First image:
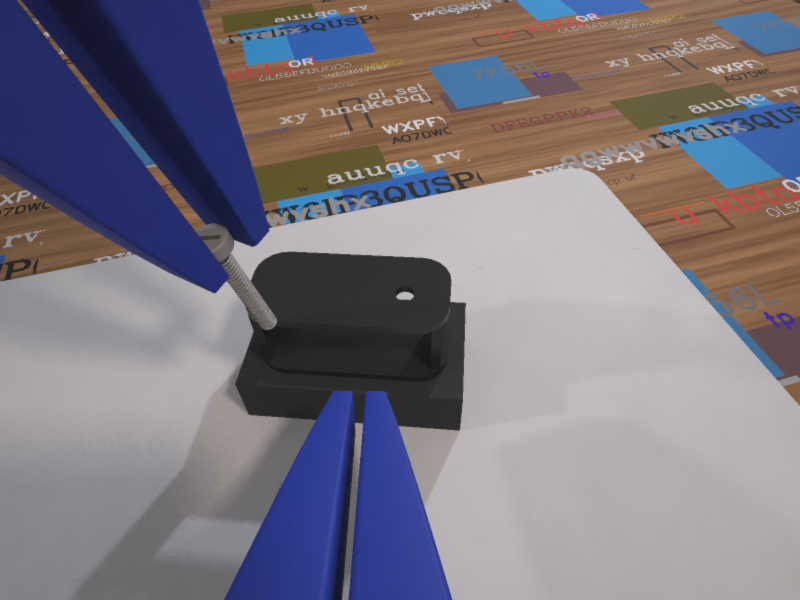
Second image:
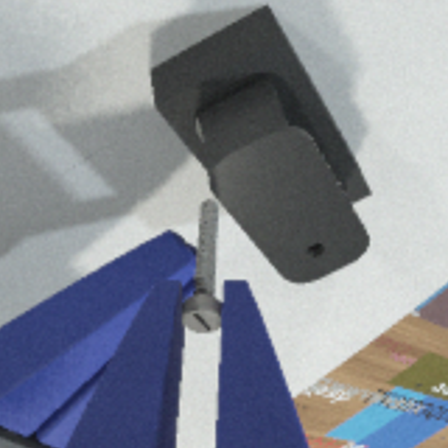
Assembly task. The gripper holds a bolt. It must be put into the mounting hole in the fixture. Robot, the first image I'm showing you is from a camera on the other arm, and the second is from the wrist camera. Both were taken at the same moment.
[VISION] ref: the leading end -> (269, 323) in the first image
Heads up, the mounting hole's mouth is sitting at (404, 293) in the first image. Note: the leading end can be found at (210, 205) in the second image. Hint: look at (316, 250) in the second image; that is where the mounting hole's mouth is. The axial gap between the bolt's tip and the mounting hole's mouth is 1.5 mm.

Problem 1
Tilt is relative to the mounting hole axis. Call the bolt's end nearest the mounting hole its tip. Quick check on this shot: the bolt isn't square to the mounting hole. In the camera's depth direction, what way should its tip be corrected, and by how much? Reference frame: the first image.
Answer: Toward the camera, 7°

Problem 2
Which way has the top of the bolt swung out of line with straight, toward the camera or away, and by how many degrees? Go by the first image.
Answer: Toward the camera, 7°

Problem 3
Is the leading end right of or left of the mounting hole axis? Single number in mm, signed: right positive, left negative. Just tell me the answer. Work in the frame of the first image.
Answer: -40.5

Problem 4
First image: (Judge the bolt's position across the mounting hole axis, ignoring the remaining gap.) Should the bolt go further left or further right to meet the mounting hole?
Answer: right

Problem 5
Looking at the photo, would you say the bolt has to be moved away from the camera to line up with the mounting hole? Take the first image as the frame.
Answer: Yes

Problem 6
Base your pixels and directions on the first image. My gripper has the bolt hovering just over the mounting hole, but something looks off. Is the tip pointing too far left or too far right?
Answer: Too far right.

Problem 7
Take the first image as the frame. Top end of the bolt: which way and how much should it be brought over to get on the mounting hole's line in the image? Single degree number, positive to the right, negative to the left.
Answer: 10°
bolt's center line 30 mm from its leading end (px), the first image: (223, 259)
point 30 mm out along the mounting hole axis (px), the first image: (402, 215)
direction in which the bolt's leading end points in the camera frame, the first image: [0.18, 0.54, 0.82]
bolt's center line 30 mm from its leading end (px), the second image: (204, 293)
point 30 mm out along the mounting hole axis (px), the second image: (345, 331)
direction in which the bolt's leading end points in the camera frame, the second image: [0.00, -0.63, 0.78]
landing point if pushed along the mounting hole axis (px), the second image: (209, 201)
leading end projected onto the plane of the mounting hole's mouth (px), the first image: (270, 326)
